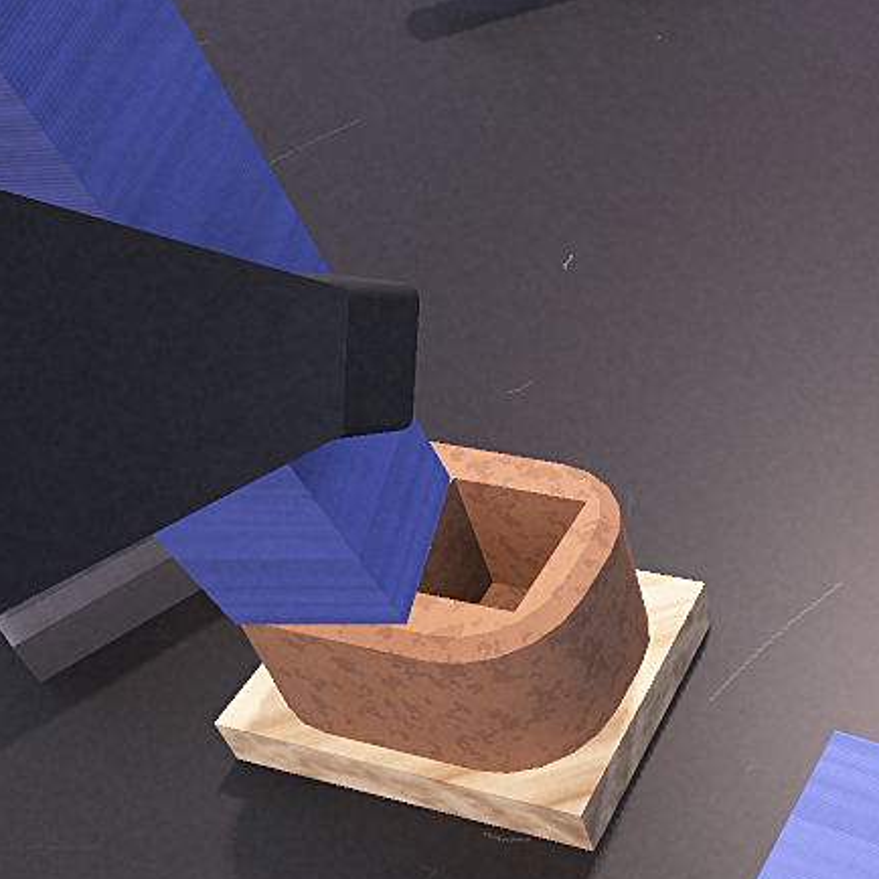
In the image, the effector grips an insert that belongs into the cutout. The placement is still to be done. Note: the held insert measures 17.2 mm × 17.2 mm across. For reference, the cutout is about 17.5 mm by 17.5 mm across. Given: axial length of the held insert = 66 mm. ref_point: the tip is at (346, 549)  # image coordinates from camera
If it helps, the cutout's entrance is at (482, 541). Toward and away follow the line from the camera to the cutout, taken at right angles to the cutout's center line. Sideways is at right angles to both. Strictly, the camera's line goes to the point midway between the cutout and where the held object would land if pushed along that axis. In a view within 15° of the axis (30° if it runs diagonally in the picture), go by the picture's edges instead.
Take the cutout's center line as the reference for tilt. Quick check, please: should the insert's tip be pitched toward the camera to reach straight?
Yes
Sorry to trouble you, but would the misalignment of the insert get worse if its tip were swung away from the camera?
Yes
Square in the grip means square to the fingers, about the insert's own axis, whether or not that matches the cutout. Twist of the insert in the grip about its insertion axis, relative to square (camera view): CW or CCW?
CCW
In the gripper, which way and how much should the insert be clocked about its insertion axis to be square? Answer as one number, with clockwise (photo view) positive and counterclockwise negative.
13°
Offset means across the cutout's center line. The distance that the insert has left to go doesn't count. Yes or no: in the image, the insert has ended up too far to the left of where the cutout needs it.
Yes
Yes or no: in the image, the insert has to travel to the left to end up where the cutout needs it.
No
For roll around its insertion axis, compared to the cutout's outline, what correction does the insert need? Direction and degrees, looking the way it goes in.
Clockwise 13°
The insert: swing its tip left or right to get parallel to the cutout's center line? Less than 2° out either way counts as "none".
left
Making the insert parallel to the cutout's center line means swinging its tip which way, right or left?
left
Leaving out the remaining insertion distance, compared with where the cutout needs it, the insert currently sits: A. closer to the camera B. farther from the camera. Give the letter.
A
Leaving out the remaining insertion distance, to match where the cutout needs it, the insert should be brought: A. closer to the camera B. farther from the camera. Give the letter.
B
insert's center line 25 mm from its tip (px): (221, 380)
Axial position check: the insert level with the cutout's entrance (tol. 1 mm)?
no
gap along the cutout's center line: 13 mm
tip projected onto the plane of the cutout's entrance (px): (387, 635)
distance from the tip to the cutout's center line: 15 mm
